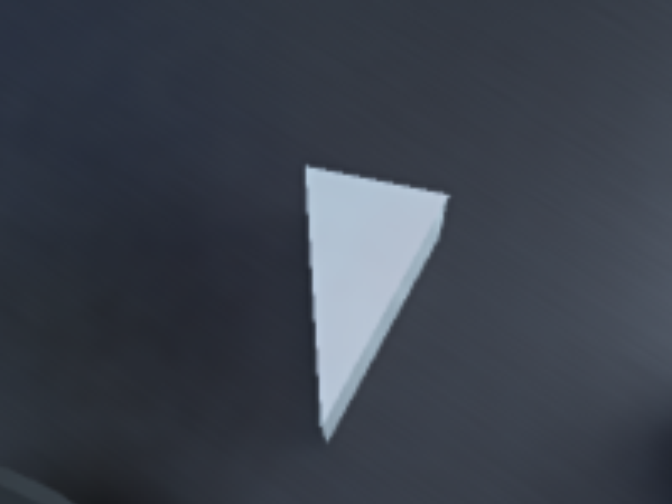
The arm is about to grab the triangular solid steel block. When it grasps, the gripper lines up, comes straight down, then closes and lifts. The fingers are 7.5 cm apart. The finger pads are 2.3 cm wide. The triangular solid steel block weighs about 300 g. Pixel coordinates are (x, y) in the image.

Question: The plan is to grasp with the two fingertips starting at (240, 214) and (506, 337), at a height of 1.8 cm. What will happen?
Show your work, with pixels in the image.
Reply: Way in: clear.
The fingers overlap it by 1.7 cm from their tips.
Width at the pads: 3.0 cm
Once gripped, the pads press on it about 15° from head-on.
Weight: about 300 g
Center of mass: (359, 278), 0.3 cm horizontally from the middle of where it's gripped
The pads can hold that.
Answer: It's held firmly, and lifts cleanly.
